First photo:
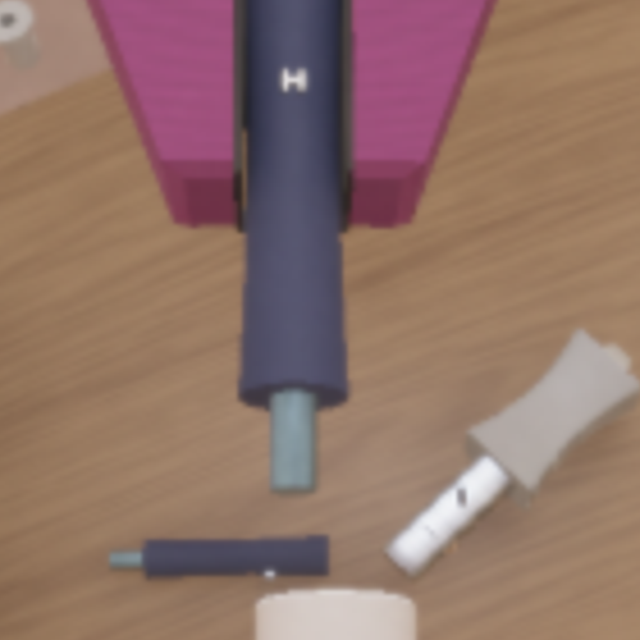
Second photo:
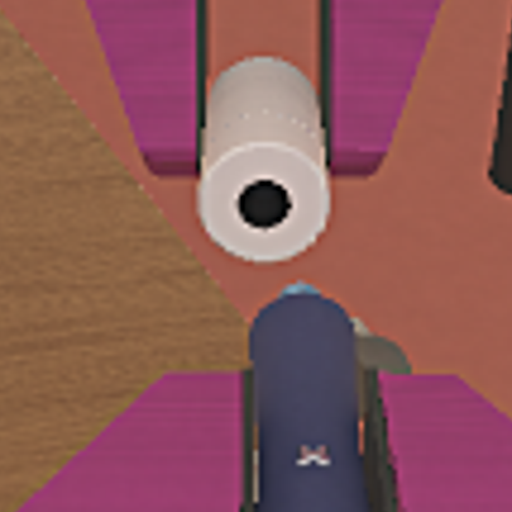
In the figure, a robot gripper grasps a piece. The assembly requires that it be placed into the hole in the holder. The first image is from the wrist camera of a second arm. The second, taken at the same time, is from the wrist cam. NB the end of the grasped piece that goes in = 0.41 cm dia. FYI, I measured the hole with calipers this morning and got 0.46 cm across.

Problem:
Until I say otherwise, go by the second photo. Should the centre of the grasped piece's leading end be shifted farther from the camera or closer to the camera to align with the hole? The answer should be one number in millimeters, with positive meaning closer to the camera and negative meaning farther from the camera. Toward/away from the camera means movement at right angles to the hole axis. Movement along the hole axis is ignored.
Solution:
5.7
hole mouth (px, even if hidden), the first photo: (335, 601)
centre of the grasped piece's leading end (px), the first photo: (293, 491)
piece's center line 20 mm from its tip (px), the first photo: (293, 264)
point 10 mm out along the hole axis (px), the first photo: (335, 477)
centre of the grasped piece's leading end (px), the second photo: (299, 302)
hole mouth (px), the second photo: (264, 204)
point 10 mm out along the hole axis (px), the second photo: (264, 245)
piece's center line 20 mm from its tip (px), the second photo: (306, 406)
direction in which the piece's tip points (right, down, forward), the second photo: [-0.01, -0.55, 0.83]
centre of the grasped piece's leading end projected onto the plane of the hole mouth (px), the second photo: (297, 258)
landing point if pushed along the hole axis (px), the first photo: (294, 611)

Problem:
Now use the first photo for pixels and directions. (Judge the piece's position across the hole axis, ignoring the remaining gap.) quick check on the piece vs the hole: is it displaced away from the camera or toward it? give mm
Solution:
away from the camera, 5.5 mm

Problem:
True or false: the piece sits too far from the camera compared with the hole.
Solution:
True

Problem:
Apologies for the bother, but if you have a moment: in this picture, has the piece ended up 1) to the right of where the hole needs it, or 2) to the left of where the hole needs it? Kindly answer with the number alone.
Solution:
2

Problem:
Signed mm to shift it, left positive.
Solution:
-3.3 mm
